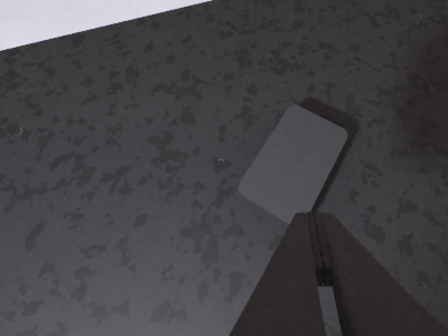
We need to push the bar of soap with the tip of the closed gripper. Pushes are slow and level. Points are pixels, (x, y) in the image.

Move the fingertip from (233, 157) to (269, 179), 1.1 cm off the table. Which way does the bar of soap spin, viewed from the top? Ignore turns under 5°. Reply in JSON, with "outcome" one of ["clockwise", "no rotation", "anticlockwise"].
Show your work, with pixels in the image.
In the image, it goes mostly right.
The center of mass is at (295, 164).
The push's line passes below the center of mass.
Pushing right, below the center of mass, turns it counterclockwise.
Answer: {"outcome": "anticlockwise"}
